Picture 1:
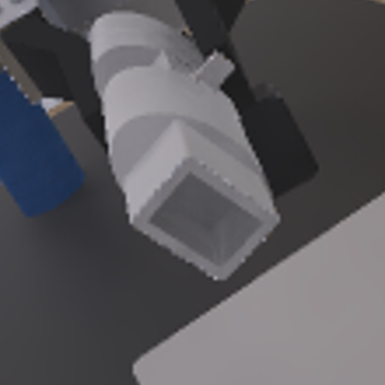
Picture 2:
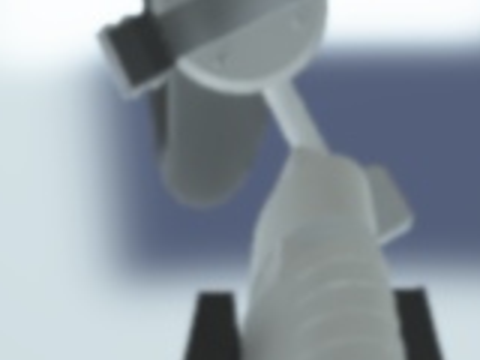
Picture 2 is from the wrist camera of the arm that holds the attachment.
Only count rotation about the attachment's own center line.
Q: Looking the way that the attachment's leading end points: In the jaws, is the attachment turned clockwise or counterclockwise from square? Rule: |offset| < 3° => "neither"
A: clockwise
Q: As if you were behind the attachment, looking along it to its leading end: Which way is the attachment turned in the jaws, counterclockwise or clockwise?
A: clockwise
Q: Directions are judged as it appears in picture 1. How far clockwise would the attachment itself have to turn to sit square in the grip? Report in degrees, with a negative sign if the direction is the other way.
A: 23
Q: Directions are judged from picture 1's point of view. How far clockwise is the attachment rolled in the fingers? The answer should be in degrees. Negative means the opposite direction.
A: -23
